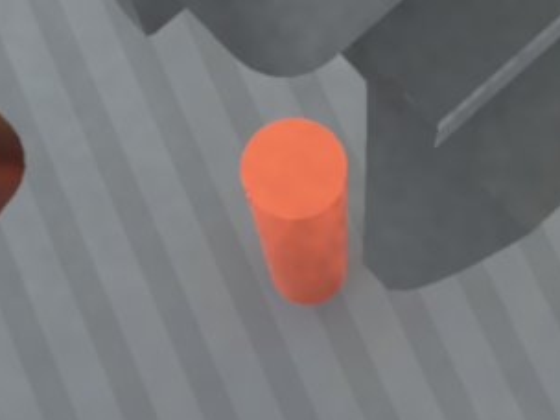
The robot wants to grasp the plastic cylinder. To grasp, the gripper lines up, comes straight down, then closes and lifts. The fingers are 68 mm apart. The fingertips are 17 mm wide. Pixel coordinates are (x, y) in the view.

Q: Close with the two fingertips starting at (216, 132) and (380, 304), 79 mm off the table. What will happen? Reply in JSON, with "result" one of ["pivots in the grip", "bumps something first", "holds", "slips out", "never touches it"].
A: {"result": "holds"}
